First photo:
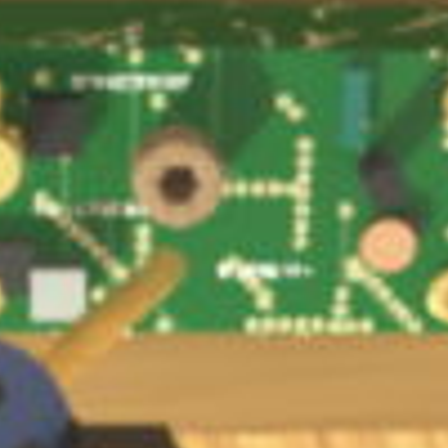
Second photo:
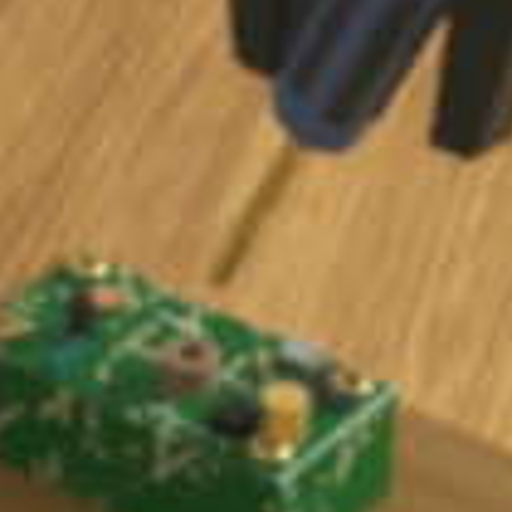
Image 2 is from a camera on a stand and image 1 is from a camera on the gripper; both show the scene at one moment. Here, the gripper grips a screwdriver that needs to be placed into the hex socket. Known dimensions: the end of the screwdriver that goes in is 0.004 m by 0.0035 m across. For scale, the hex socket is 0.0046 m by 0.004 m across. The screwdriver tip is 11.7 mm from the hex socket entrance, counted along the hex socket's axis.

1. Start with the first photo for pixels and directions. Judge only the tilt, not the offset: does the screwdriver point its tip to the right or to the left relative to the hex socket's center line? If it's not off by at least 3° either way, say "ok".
Right
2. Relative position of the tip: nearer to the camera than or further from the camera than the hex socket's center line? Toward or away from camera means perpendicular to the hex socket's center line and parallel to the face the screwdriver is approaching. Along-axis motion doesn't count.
Further
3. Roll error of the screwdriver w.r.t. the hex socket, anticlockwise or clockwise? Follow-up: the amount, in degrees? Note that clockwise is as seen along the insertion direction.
Hard to tell from this view: probably between 12° clockwise and 18° anticlockwise. A closer look or another angle would help.
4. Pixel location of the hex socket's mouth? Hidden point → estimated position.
[179, 184]
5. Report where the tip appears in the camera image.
[170, 264]
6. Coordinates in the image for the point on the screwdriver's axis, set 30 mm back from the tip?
[45, 373]
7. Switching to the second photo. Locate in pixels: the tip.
[216, 280]
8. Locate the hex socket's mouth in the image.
[189, 351]
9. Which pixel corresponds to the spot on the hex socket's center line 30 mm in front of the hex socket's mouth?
[190, 188]
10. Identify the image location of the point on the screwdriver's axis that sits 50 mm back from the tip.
[341, 72]
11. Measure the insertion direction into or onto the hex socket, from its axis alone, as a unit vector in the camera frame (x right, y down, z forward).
[-0.04, 0.68, 0.73]
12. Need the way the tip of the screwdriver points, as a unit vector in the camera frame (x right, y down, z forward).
[-0.40, 0.41, 0.82]
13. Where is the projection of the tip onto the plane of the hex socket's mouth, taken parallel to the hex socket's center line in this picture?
[215, 342]
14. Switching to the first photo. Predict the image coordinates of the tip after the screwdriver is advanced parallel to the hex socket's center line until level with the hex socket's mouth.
[162, 225]
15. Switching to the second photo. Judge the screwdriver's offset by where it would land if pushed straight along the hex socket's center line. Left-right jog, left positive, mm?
4 mm
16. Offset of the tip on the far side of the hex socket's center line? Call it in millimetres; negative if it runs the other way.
3
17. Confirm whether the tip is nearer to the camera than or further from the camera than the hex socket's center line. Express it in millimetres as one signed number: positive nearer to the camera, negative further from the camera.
-3
